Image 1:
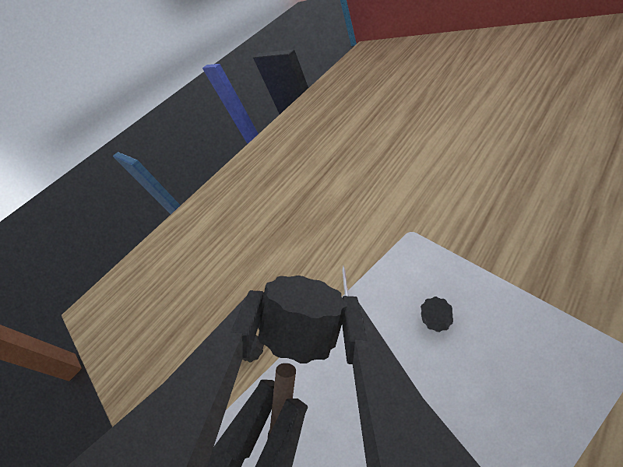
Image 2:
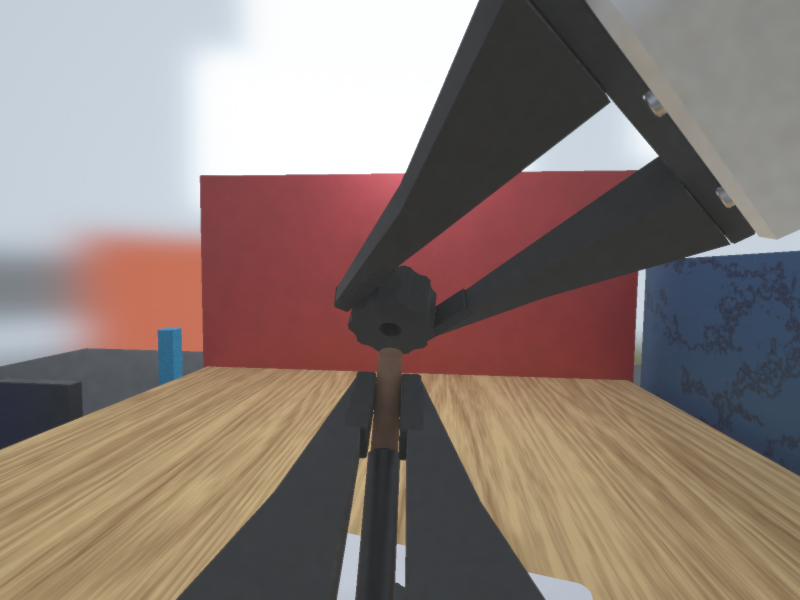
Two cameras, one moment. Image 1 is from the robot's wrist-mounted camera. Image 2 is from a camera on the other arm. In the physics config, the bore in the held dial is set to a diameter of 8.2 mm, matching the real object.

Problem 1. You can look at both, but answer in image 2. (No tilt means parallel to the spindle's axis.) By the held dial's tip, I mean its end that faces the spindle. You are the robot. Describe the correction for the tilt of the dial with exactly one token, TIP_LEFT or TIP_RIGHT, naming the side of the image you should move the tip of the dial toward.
TIP_RIGHT
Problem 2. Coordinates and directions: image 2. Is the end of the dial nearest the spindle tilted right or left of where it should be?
left
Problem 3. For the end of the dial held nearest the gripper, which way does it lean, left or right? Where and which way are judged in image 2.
right
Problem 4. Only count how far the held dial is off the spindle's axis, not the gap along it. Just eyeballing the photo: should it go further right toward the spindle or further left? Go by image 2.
It should go further right.
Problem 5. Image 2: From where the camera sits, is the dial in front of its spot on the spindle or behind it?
behind
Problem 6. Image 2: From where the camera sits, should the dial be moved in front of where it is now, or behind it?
in front
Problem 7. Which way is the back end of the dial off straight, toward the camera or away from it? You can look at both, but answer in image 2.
Away from the camera, by 4°.
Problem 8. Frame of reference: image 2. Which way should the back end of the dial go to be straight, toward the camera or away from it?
Toward the camera, by 4°.
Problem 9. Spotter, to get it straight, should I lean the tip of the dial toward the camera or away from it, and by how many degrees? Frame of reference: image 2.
Away from the camera, 4°
